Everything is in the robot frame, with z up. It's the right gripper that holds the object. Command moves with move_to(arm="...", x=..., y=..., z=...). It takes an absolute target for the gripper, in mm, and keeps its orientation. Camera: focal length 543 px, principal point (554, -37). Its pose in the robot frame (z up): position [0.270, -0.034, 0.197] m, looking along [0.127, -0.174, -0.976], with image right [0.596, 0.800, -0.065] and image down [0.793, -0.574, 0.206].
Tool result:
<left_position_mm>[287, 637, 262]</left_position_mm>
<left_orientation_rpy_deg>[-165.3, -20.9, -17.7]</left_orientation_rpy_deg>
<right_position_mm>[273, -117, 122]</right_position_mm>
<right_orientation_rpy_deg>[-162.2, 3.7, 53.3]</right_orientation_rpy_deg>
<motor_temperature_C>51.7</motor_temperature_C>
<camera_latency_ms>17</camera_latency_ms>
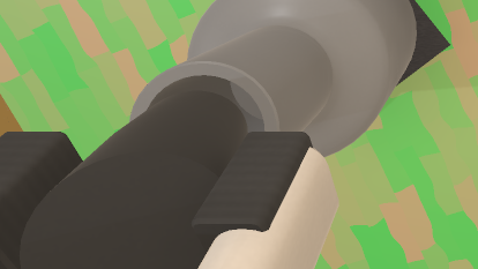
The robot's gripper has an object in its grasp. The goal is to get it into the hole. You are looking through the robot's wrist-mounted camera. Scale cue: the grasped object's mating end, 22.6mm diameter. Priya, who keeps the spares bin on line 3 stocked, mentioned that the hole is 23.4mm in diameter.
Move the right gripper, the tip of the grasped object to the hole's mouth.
move_to(arm="right", x=273, y=-118, z=118)
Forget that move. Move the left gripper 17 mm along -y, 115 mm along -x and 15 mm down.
move_to(arm="left", x=172, y=620, z=247)
